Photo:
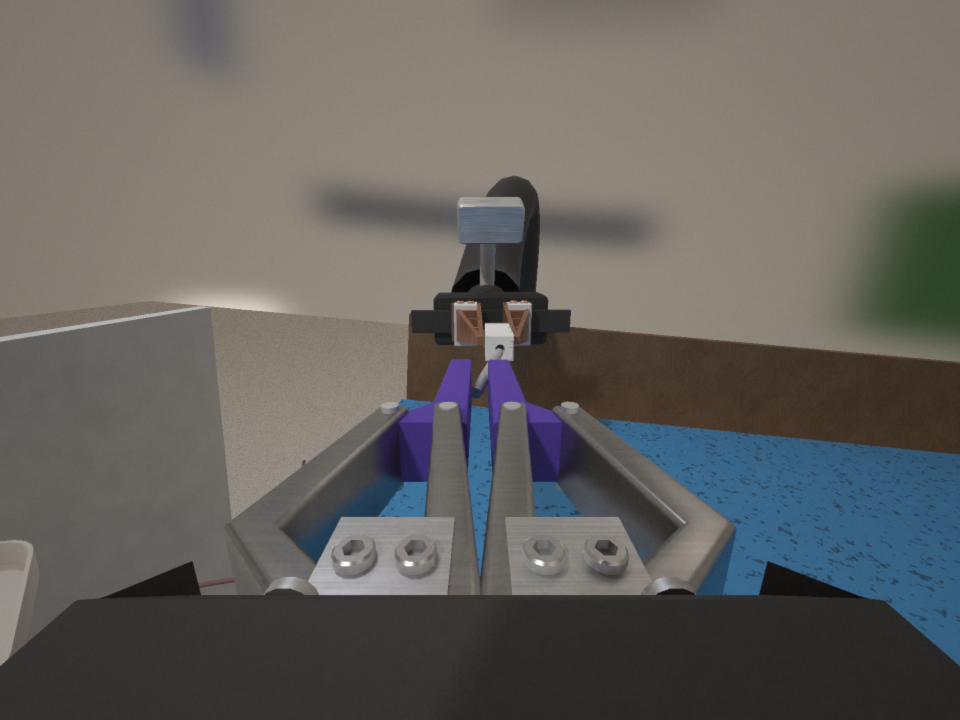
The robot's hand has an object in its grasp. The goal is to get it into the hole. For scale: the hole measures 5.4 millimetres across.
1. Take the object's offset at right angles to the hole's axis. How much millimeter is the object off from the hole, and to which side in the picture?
1 mm to the left
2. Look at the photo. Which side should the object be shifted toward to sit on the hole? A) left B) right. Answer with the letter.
B
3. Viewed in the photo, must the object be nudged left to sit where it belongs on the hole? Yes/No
No
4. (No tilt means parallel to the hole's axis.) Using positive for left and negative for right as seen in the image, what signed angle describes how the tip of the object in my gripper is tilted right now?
-10°
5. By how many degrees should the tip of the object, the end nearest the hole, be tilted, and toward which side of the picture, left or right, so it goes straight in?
10° to the left
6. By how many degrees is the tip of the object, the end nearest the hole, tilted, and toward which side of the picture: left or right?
10° to the right
